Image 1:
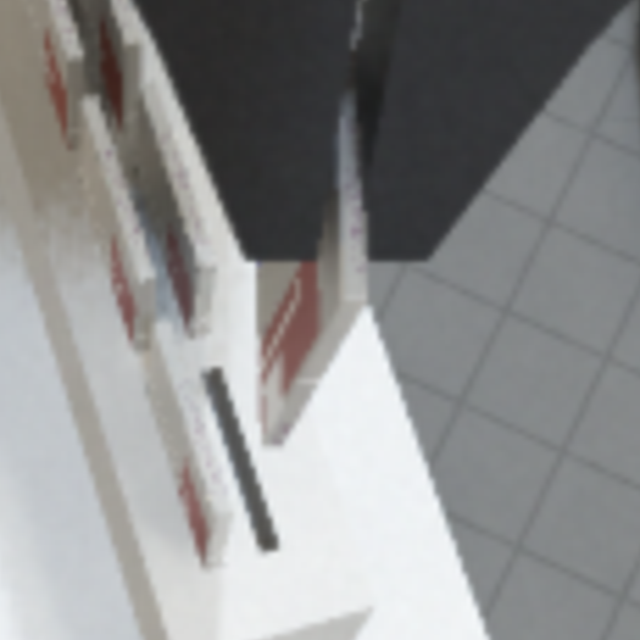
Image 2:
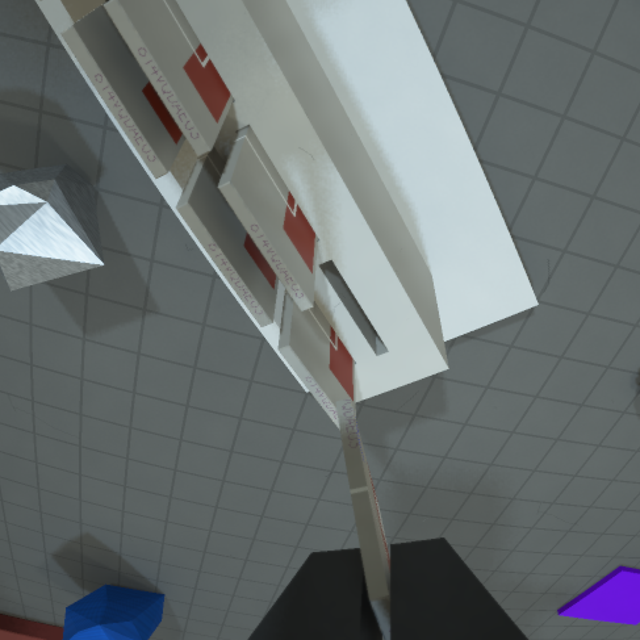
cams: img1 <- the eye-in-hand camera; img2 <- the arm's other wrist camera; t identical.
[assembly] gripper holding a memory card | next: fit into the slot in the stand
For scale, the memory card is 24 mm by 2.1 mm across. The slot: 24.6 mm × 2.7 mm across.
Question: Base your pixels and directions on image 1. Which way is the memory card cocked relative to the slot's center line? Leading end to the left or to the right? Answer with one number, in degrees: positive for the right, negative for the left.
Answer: -6.3
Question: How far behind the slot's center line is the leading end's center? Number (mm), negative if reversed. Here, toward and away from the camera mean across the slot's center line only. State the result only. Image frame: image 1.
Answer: 0.1
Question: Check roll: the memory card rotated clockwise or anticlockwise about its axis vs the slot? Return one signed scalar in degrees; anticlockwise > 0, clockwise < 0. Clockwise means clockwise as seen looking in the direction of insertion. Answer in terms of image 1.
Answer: -16.3
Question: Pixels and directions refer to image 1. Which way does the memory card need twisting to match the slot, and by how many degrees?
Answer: Counterclockwise, 16.3°
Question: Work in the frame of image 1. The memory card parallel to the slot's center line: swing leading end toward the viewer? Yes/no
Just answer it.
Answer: no
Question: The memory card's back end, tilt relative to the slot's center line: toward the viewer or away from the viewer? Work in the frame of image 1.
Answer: away
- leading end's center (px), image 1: x=267, y=339
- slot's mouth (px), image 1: x=240, y=459
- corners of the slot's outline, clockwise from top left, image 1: x=199, y=371, x=220, y=366, x=281, y=548, x=260, y=554
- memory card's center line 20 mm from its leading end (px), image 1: x=314, y=241
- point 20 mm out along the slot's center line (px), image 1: x=254, y=397
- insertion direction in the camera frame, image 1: [-0.02, 0.23, 0.97]
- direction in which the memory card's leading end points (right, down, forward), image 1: [-0.15, 0.26, 0.95]
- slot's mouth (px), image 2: x=355, y=310
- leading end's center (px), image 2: x=358, y=455
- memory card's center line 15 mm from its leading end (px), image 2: x=373, y=535
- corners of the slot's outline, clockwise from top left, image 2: x=318, y=265, x=331, y=259, x=389, y=351, x=376, y=356
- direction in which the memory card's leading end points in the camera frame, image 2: [-0.16, -0.49, 0.86]
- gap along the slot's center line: 35.2 mm
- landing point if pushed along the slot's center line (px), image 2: x=354, y=310
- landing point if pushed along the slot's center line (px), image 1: x=239, y=458
